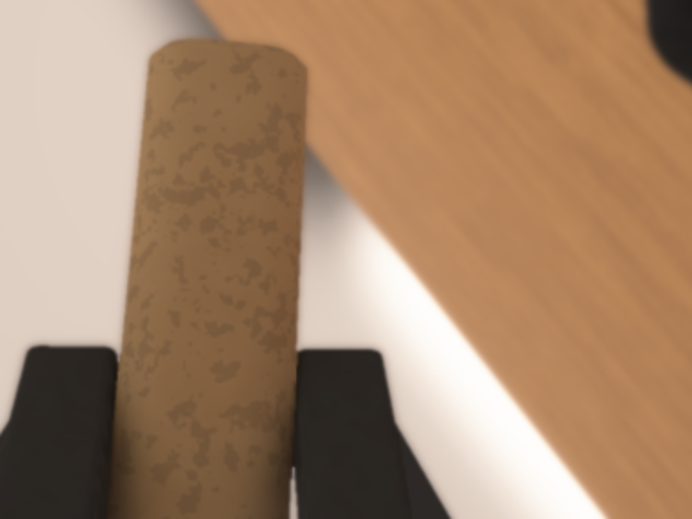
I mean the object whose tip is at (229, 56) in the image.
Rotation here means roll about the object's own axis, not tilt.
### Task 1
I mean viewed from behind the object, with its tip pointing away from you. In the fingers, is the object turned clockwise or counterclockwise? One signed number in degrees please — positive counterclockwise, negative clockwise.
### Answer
-4
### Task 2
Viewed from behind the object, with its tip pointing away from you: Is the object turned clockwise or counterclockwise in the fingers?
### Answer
clockwise
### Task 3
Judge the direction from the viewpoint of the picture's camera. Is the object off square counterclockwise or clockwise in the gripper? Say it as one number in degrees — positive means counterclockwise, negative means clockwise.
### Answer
-4
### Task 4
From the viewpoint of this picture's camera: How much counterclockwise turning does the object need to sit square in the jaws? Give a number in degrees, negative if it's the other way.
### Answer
4
